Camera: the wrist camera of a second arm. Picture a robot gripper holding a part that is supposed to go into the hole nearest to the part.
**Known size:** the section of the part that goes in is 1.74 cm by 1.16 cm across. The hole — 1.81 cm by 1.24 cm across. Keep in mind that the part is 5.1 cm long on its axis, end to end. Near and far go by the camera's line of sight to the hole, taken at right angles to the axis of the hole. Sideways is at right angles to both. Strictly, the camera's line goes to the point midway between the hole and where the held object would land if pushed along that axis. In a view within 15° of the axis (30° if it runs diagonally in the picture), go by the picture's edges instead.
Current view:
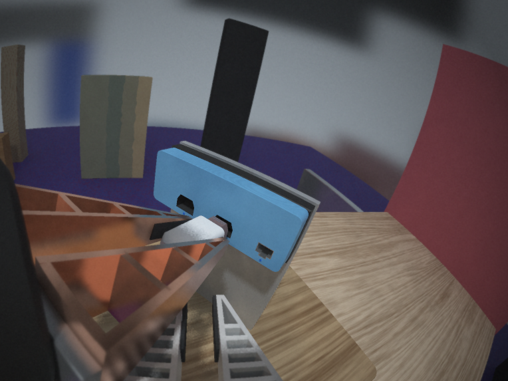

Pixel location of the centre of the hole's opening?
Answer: (222, 225)
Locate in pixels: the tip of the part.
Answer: (218, 226)
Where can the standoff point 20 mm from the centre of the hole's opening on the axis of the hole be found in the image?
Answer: (206, 236)
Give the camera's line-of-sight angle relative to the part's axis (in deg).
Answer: 42.5 degrees
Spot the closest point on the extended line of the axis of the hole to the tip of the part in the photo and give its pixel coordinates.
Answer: (219, 227)
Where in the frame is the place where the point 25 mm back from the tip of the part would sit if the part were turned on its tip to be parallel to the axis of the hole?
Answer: (197, 239)
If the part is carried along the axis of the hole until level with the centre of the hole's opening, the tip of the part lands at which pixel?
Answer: (221, 224)
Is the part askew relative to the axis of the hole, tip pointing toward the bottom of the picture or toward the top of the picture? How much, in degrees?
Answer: Down, 2.0 degrees
